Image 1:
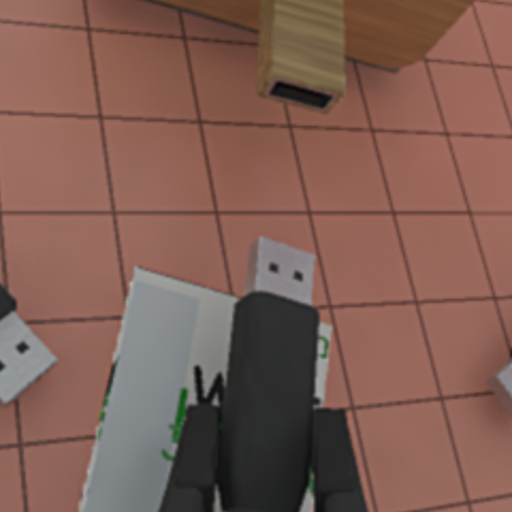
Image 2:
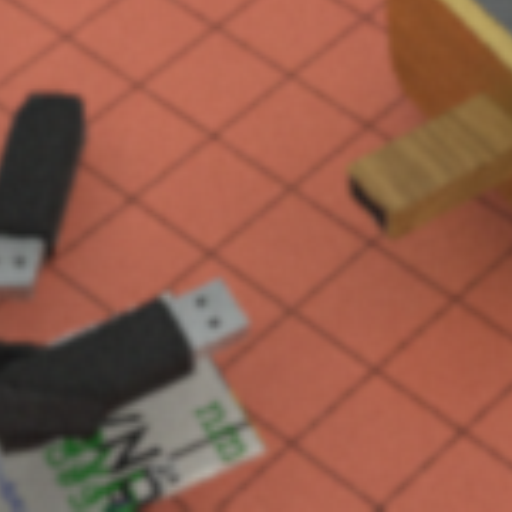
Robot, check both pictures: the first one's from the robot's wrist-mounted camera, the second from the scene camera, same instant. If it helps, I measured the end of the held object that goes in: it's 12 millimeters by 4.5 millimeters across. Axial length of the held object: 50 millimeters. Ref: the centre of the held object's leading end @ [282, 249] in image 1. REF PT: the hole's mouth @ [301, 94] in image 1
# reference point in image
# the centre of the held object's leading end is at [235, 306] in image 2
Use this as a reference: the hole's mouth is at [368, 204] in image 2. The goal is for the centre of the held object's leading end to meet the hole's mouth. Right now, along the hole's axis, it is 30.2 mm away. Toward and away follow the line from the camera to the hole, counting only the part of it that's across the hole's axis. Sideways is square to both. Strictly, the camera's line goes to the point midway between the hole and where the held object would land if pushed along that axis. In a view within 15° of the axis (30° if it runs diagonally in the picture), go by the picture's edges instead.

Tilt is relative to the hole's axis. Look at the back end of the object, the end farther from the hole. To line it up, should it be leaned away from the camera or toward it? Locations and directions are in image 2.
Toward it
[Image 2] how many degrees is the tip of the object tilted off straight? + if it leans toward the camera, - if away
+2°
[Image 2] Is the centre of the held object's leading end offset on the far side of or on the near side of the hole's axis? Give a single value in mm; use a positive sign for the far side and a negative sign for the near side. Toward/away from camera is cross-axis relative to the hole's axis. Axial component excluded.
6.2
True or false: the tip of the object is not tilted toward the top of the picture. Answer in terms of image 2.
True
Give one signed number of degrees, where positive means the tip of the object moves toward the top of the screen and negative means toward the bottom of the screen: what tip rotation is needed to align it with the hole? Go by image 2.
3
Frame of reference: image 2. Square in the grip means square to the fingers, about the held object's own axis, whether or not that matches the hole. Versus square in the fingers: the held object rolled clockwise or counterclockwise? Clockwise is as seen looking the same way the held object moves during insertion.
Clockwise
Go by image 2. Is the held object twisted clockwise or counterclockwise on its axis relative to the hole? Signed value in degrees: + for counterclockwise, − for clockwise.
-7
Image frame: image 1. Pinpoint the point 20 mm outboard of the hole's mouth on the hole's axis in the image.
[300, 183]
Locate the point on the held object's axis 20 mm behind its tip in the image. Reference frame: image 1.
[273, 347]
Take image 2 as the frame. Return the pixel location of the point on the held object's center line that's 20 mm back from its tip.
[138, 352]
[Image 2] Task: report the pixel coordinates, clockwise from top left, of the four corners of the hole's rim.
[350, 176], [385, 214], [387, 232], [351, 193]
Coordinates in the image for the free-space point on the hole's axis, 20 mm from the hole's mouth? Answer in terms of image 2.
[279, 252]
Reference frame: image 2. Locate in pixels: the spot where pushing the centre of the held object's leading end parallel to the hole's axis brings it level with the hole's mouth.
[370, 232]
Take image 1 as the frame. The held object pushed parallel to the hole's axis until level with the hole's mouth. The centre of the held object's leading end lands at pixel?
[284, 116]
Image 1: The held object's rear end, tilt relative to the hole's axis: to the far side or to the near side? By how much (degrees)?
2° to the near side
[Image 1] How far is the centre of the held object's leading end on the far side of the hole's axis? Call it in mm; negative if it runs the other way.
7.2
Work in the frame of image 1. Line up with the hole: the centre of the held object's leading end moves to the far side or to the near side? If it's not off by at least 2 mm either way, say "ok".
Near side
